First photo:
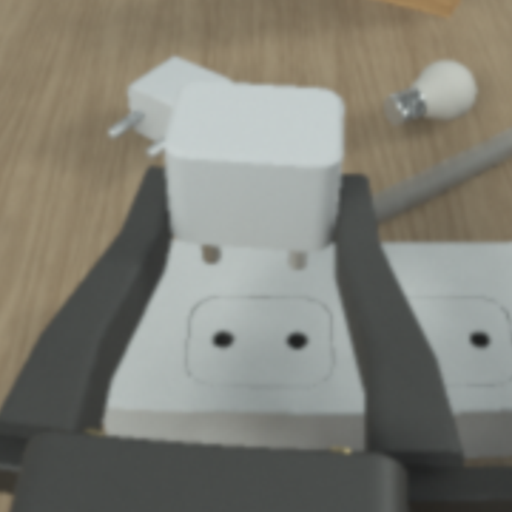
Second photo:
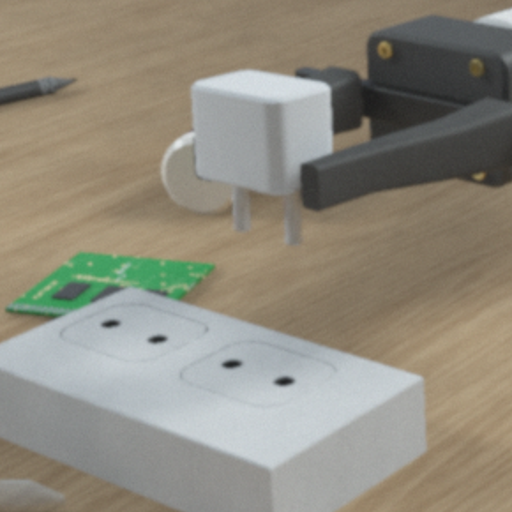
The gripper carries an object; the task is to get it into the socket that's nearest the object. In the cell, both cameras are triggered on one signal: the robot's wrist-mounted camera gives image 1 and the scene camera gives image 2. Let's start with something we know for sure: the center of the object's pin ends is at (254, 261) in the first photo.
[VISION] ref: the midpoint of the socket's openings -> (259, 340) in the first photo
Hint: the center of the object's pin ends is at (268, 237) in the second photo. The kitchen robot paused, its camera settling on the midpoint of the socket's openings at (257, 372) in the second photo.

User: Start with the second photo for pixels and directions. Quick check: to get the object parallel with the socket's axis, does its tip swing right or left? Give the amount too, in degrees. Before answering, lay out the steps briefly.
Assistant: Tip at (268, 237)
30 mm back along its center line: (262, 125)
If it were straight, that would be at (260, 127)
The difference has a component of 2.1 px right
At about 3.94 px/mm, that's 2.1 / 3.94 = 0.5 mm
Its upper end leans asin(0.5 / 30) = 1° that way, so its tip points left
Final answer: Right, 1°

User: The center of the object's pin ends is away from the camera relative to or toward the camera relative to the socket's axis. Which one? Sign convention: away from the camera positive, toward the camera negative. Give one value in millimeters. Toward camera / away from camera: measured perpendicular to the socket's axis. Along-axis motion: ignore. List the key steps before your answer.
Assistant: The second photo: tip at (268, 237), socket at (257, 372)
The first photo: tip at (254, 261), socket at (259, 340)
Let g be the gap along the axis, d the offset away from the second photo's camera, and s the offset to the right in the second photo
s ≈ 5.2 mm
In the second photo it looks 34.9 mm out along the axis: 0.9 g + 0.43 d = 34.9
In the first photo it looks 17.3 mm out along the axis: 0.62 g - 0.59 d - 0.52 s = 17.3
Solving: g = 36.6 mm, d = 4.6 mm
Final answer: 4.6

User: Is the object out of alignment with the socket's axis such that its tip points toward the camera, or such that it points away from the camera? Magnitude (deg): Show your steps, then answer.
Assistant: Tip at (268, 237)
30 mm back along its center line: (262, 125)
If it were straight, that would be at (260, 127)
The difference has a component of 2.1 px away from the camera
At about 1.16 px/mm, that's 2.1 / 1.16 = 1.8 mm
Its upper end leans asin(1.8 / 30) = 3° that way, so its tip points toward the camera
Final answer: Toward, 3°

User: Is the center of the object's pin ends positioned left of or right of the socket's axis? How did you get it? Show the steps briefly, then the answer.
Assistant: Tip at (268, 237), socket at (257, 372)
Gap along the axis ≈ 36.5 mm
Pushed straight in, it lands at (276, 363)
Its miss has a component of 19.6 px right
Scale that way ≈ 3.78 px/mm
Offset = 19.6 / 3.78 = 5.2 mm
Final answer: Right
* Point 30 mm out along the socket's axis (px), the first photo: (257, 259)
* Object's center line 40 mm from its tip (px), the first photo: (256, 122)
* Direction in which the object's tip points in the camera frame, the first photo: [-0.03, 0.76, 0.65]
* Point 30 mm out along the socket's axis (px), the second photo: (250, 268)
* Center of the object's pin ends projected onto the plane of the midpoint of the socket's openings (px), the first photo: (257, 361)

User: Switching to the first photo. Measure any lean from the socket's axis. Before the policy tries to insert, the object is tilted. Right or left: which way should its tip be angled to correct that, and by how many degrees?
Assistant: Right, 2 degrees

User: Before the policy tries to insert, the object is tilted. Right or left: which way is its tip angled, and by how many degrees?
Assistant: Left, 2 degrees

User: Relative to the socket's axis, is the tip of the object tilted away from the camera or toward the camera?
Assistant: Away

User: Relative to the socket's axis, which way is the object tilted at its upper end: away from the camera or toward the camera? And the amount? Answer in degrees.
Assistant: Toward, 3°
